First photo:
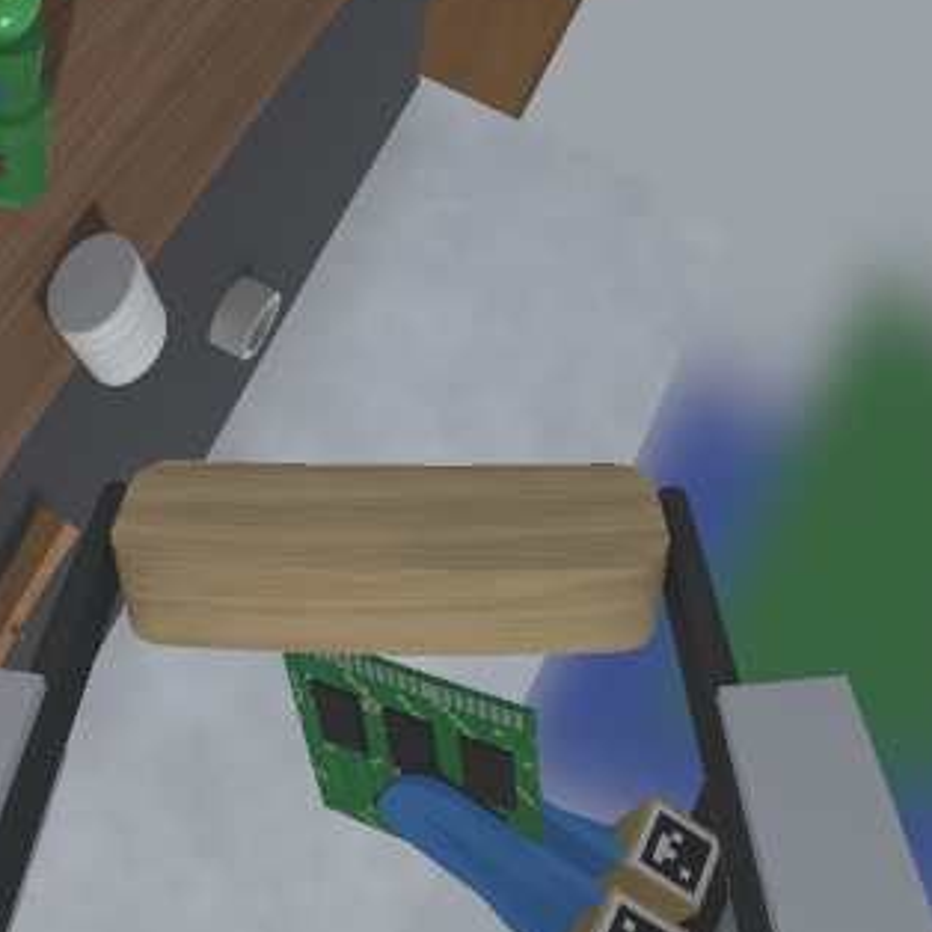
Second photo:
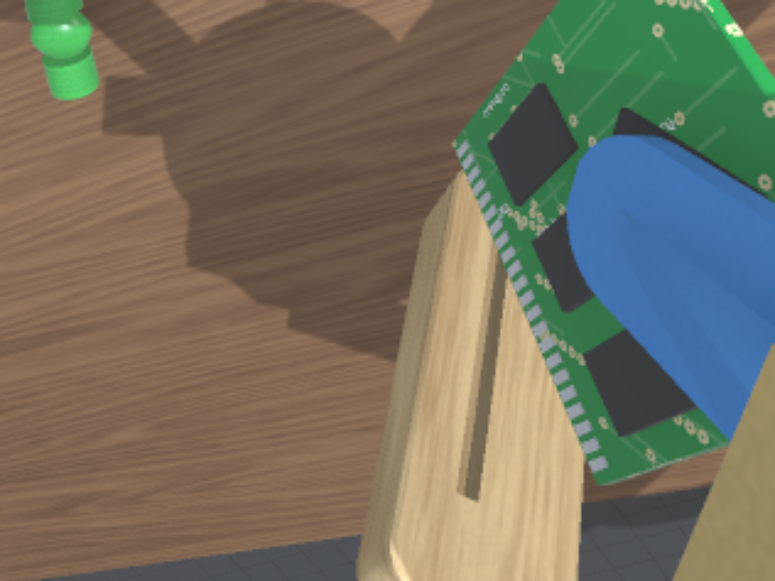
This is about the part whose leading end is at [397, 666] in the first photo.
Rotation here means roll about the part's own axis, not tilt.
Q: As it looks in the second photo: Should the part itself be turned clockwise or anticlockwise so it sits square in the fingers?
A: clockwise

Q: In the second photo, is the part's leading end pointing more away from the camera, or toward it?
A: away

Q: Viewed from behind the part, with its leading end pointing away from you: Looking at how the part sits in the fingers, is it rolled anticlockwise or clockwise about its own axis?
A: anticlockwise
